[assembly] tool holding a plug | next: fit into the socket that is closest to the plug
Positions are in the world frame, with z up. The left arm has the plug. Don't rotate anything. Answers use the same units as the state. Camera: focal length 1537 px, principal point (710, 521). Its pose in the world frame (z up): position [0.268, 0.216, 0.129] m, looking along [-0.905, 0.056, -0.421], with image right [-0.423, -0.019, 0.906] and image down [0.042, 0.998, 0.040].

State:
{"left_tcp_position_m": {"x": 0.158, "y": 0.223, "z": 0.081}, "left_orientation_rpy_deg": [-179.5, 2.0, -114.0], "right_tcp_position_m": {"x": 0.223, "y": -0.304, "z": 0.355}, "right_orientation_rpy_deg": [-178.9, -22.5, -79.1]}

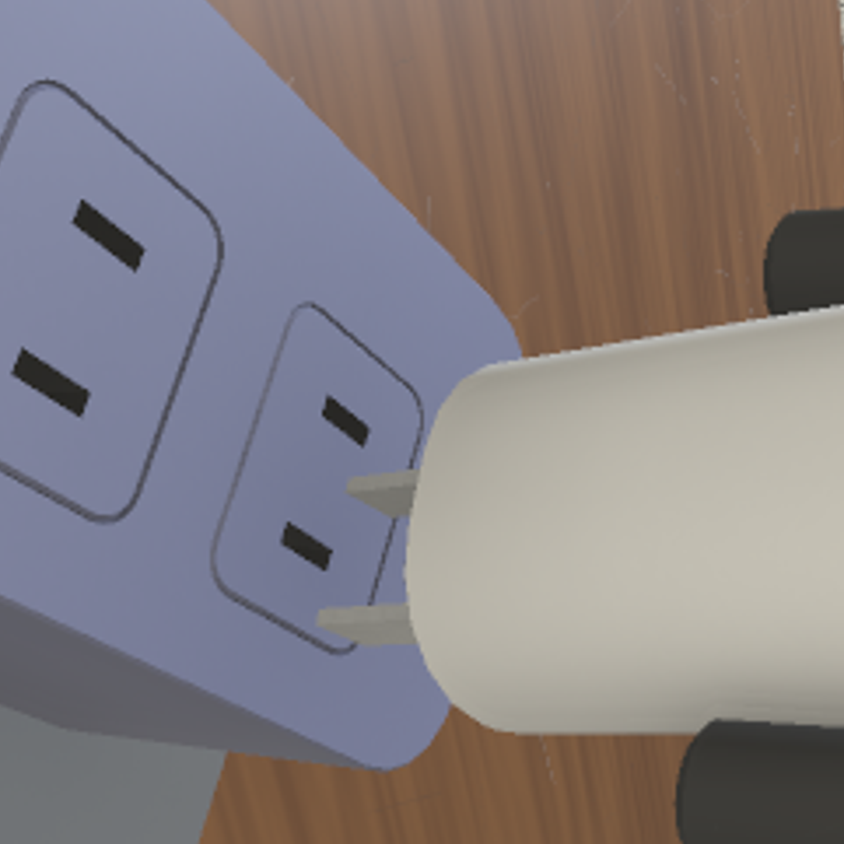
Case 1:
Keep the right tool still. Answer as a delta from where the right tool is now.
{"x": 0.000, "y": 0.000, "z": 0.000}

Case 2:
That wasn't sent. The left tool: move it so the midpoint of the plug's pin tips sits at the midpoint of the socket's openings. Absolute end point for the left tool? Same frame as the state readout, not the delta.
{"x": 0.158, "y": 0.216, "z": 0.078}
